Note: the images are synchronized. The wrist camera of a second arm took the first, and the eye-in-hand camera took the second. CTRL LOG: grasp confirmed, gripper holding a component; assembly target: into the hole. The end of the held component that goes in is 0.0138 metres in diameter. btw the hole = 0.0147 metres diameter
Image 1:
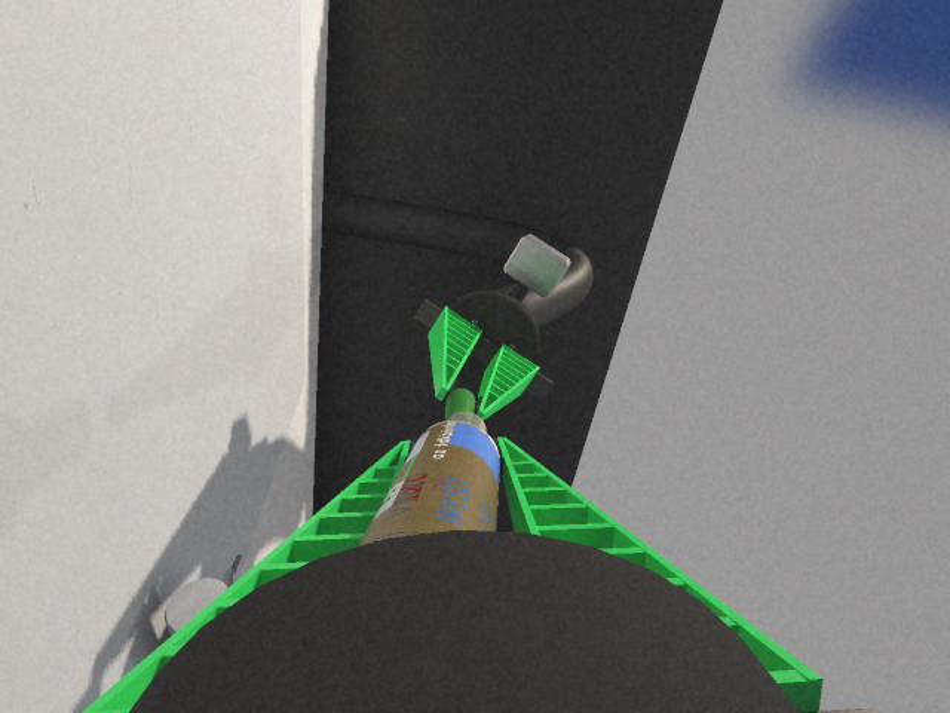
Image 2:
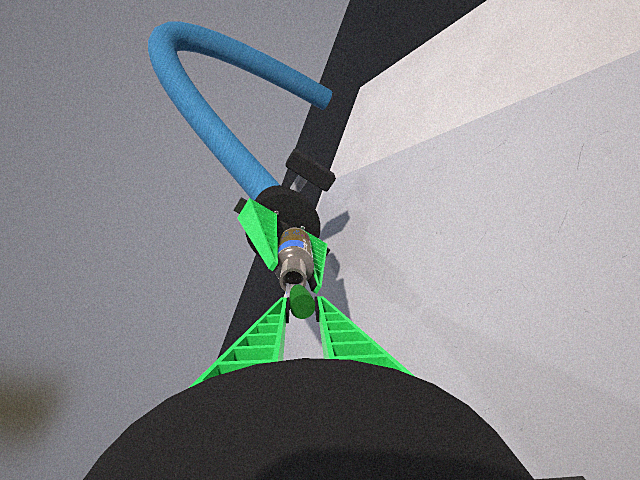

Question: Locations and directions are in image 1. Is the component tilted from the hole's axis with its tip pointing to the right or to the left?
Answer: right

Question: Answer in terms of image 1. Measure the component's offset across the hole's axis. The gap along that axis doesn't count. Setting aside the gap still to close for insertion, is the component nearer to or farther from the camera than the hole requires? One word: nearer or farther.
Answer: farther

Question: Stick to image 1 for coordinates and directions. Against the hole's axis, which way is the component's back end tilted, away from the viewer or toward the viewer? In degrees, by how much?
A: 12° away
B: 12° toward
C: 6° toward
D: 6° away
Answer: C

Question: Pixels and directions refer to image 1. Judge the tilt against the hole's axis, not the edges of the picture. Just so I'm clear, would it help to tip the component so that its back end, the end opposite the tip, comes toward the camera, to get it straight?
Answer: No

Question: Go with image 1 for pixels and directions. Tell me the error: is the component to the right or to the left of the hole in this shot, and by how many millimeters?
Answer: To the left, 4.0 millimeters

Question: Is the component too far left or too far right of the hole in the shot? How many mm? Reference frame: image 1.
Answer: Left, 4.0 mm
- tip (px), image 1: (457, 423)
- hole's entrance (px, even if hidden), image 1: (464, 432)
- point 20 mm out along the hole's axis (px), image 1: (469, 417)
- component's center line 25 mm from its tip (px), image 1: (460, 402)
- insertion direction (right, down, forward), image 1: [-0.08, 0.18, -0.98]
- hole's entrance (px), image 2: (293, 281)
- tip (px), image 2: (298, 292)
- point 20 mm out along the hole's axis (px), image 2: (292, 292)
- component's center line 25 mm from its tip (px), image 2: (302, 306)
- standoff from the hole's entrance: 12.7 mm
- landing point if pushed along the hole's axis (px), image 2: (298, 285)
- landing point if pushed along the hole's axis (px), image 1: (454, 433)

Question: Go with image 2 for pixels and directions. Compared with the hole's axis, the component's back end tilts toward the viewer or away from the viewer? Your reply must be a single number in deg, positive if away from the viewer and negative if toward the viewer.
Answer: -4

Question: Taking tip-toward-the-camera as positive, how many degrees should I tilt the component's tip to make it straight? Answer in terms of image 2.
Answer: 4 degrees
